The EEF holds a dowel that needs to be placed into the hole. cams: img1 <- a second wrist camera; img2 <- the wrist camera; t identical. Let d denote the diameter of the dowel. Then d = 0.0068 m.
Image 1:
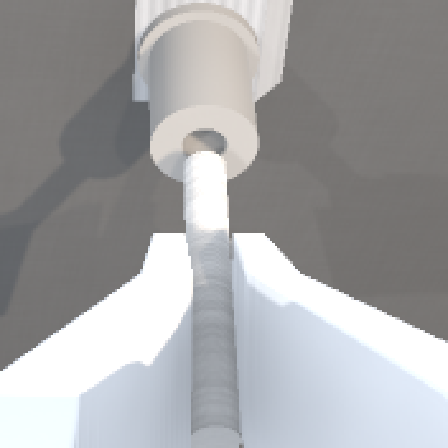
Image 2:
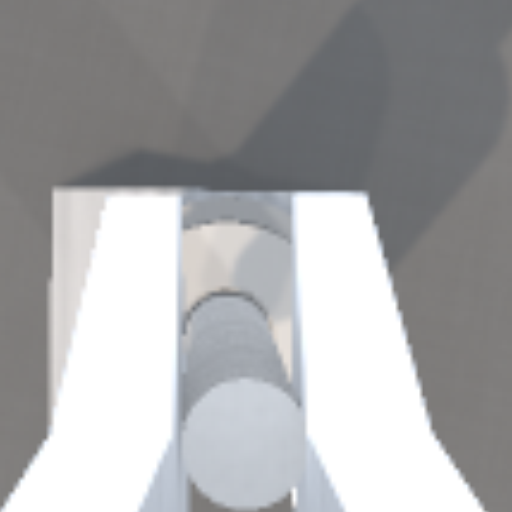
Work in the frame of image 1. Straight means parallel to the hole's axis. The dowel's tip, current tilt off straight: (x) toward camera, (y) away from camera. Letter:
y

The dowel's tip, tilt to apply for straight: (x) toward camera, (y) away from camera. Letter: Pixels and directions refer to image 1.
x

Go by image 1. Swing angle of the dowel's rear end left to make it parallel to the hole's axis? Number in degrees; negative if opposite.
-1

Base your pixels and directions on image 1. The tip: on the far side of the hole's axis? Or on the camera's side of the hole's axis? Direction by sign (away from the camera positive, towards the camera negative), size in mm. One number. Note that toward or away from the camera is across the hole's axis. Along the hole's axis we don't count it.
0.1

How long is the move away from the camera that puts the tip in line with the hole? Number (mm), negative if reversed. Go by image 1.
-0.1

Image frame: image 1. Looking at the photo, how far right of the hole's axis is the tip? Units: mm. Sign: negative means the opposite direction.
-0.1

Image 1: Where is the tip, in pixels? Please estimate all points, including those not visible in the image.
[204, 166]

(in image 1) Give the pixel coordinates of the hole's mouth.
[204, 146]

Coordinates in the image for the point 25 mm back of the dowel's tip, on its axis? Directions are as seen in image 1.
[209, 280]

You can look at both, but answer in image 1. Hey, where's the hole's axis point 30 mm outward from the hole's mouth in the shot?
[213, 284]

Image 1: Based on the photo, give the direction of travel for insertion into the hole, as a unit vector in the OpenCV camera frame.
[0.00, -0.72, 0.70]

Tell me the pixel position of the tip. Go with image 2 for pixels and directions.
[227, 338]

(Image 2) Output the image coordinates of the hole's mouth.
[226, 335]

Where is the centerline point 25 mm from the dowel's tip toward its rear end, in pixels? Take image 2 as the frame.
[234, 378]

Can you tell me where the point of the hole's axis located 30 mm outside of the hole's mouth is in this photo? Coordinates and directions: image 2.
[224, 368]

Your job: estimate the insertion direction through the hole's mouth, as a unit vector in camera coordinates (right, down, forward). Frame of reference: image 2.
[0.03, 0.13, 0.99]

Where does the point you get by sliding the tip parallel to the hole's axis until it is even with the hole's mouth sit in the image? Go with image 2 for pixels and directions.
[228, 334]

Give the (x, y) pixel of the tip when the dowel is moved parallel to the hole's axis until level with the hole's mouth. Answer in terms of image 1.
[203, 146]
